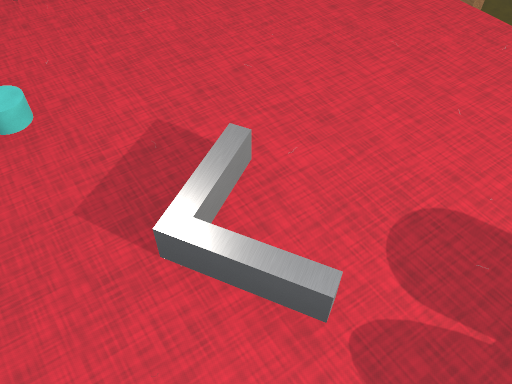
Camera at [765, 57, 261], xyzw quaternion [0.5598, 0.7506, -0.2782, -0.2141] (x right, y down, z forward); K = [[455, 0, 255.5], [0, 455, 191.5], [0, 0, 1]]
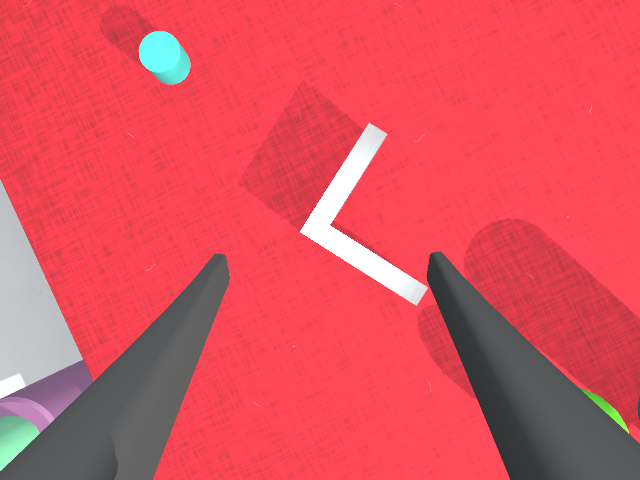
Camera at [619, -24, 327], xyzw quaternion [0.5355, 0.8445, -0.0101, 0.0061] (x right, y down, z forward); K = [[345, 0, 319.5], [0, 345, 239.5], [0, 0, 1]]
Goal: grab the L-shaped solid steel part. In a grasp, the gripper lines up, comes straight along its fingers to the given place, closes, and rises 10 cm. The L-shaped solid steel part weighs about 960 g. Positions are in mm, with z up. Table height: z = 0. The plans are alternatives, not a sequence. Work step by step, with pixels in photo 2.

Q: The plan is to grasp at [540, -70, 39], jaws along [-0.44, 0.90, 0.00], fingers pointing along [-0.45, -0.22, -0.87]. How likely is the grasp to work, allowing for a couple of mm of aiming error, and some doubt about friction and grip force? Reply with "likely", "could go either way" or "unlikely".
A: Open fingertips: [272, 136] and [364, 134]
Their height above the table: 39 mm
Way in: clear.
Between the pads: nothing. They close 5 mm short of it.
Answer: unlikely

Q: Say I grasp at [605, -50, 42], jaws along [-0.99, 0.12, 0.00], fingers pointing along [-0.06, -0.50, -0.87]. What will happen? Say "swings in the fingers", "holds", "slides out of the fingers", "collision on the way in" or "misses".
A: Open fingertips: [281, 254] and [331, 176]
Their height above the table: 42 mm
Way in: clear.
Between the pads: nothing. They close 8 mm short of it.
Answer: misses

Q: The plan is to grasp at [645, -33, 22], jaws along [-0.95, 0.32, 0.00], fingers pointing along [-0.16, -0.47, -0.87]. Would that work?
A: Open fingertips: [276, 297] and [336, 234]
Their height above the table: 22 mm
Way in: a finger hits the L-shaped solid steel part at [349, 242].
Answer: No.

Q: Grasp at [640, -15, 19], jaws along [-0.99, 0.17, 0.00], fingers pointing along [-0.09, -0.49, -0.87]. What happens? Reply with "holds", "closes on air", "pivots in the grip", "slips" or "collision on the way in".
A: Open fingertips: [301, 304] and [351, 233]
Their height above the table: 19 mm
Way in: clear.
The fingers overlap it by 18 mm from their tips.
Width at the pads: 18 mm
Once gripped, the pads press on it head-on.
Weight: about 960 g
Center of mass: [355, 222]
The pads can hold that.
Answer: holds

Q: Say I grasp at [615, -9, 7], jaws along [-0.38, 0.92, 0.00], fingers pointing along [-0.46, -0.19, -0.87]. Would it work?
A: Open fingertips: [303, 244] and [386, 248]
Their height above the table: 7 mm
Way in: a finger hits the L-shaped solid steel part at [392, 273].
Answer: No.
